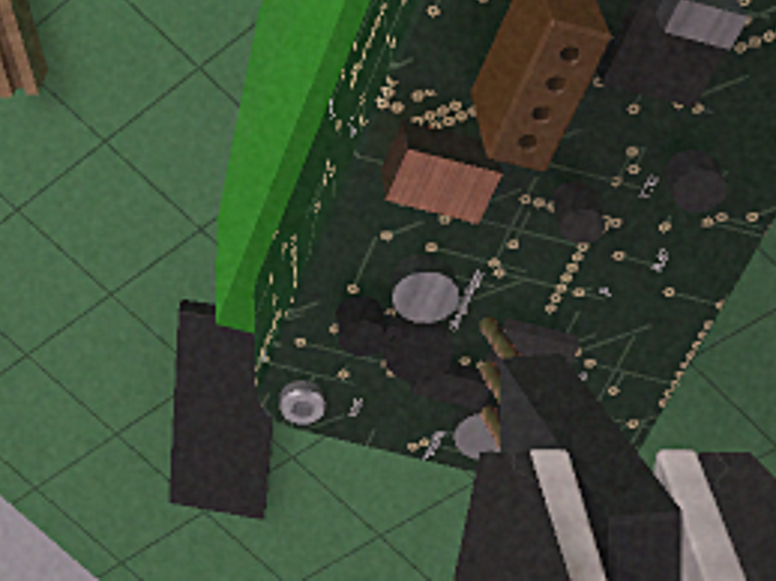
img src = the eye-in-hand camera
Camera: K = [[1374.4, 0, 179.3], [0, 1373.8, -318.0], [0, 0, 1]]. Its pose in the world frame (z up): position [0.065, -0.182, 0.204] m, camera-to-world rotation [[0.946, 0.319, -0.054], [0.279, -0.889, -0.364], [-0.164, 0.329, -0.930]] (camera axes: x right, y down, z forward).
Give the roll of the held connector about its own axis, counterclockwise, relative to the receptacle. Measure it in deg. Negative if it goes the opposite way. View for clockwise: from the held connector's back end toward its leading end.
16.2

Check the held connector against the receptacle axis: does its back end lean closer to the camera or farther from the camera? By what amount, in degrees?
Closer, 17.3°

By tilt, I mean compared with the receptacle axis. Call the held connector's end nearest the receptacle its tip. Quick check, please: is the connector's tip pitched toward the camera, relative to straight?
No

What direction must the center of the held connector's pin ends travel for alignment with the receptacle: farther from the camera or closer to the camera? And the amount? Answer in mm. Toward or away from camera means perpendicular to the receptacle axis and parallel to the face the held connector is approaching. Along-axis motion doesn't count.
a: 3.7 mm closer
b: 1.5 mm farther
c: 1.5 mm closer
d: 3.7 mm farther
a

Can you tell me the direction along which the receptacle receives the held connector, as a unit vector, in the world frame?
[-0.14, 0.00, -0.99]

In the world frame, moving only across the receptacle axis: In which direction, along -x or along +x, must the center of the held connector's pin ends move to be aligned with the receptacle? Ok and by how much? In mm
+x, 7.3 mm

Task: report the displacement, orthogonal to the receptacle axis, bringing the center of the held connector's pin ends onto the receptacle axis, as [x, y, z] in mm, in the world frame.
[7.3, 9.2, -1.0]

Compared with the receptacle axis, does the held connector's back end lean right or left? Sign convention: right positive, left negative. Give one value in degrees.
13.8

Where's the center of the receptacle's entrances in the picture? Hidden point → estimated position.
(548, 100)

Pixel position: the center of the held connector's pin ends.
(489, 392)

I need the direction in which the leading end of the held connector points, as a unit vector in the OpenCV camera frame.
[-0.11, -0.02, 0.99]

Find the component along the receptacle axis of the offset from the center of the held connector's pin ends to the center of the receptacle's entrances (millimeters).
26.5 mm

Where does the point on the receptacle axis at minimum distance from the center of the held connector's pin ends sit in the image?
(624, 329)

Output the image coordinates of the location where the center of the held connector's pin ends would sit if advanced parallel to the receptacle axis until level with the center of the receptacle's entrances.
(440, 156)
